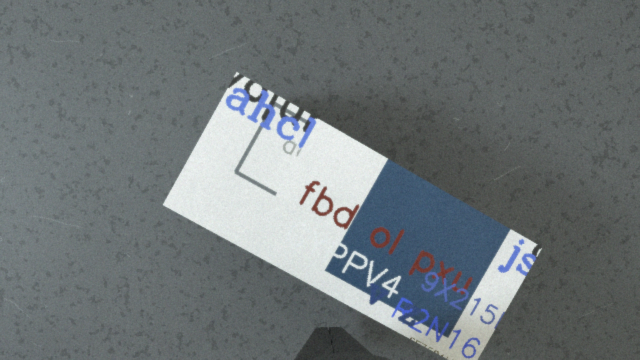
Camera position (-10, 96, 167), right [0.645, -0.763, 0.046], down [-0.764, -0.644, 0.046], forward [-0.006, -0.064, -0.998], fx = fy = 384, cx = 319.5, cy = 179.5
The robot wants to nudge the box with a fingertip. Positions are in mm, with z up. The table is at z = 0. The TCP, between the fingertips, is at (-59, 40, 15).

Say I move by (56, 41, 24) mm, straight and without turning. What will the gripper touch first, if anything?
The box

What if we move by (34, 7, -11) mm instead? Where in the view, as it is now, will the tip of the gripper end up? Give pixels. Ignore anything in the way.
(365, 261)

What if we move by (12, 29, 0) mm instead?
(293, 278)
